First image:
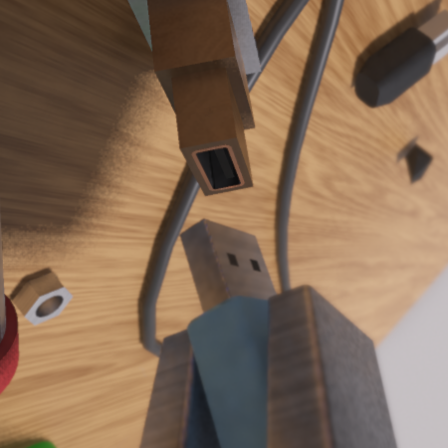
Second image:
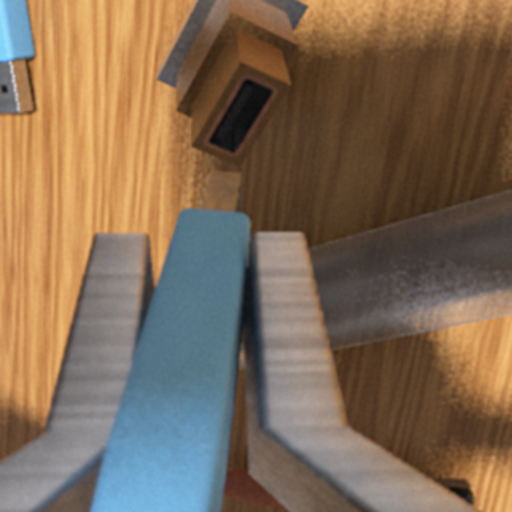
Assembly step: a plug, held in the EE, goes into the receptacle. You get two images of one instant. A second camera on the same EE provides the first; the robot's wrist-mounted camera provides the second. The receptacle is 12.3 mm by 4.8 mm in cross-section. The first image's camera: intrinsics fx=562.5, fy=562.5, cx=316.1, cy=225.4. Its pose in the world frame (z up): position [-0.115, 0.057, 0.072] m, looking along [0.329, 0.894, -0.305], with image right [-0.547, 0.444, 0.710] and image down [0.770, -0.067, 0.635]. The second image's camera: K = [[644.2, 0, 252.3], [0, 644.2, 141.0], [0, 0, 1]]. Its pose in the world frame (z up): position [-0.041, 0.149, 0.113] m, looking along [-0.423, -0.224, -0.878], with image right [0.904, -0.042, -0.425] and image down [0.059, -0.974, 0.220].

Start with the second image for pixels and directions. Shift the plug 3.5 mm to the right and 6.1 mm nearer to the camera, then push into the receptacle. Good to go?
No. Tilt the plug's rear end 8 degrees to the right and 5 degrees further from the camera, pivoting on its tip. Twist it 26 degrees clockwise, as seen from its rear end. Then make that move, and slide it straight in.

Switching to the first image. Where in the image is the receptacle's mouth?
(219, 169)

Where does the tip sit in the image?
(219, 233)

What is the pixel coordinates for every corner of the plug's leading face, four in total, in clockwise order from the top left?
(177, 233), (203, 216), (255, 234), (232, 248)

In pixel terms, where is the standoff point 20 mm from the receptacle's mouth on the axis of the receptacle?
(237, 288)

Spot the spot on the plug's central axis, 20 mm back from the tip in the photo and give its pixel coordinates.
(265, 372)

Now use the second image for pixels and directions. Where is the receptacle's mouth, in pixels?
(240, 116)

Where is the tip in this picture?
(224, 208)

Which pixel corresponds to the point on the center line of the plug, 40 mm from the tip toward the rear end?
(169, 479)

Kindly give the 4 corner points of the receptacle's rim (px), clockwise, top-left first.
(245, 77), (274, 90), (235, 153), (207, 142)

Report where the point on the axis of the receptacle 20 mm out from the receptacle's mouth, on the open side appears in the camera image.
(250, 195)

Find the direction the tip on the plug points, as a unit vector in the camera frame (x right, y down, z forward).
[0.07, -0.46, 0.89]

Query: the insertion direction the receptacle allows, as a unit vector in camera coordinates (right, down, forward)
[-0.08, -0.52, 0.85]

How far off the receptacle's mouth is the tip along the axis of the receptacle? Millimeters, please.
14.1 mm

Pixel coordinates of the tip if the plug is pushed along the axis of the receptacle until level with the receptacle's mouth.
(220, 153)

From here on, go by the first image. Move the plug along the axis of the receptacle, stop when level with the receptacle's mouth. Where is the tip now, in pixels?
(207, 147)
